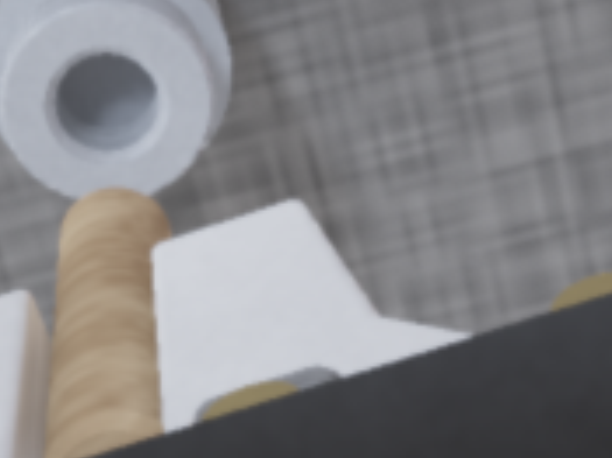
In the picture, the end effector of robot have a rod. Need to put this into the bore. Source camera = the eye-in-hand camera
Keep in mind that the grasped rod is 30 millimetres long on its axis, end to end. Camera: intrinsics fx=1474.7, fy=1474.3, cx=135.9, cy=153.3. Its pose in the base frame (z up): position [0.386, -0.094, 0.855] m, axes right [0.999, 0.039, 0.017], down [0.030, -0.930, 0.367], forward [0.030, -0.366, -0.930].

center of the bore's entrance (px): (107, 106)
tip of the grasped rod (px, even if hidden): (115, 233)
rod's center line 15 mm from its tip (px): (116, 336)
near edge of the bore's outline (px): (107, 56)
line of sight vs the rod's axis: 25°
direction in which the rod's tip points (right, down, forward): [-0.02, -0.37, 0.93]
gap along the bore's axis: 22.4 mm
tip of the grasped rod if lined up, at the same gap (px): (106, 214)
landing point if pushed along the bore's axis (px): (114, 122)
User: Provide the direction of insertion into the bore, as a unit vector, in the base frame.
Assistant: [0.00, 0.00, -1.00]
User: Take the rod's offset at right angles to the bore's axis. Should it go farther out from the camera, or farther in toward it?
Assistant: Farther in toward the camera, 1.5 mm.
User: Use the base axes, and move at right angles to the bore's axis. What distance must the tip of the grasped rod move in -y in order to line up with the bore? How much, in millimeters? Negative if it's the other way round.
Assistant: -1.4
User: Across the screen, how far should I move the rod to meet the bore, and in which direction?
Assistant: 0.6 mm to the left
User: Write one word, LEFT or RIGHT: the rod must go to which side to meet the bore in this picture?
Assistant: LEFT
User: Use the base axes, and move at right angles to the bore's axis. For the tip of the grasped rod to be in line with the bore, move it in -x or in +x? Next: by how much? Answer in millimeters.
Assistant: 0.7 mm -x
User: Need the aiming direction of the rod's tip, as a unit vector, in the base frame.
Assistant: [0.00, 0.00, -1.00]
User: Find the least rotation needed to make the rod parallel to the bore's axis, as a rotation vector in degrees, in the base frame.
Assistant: [0, 0, 0]
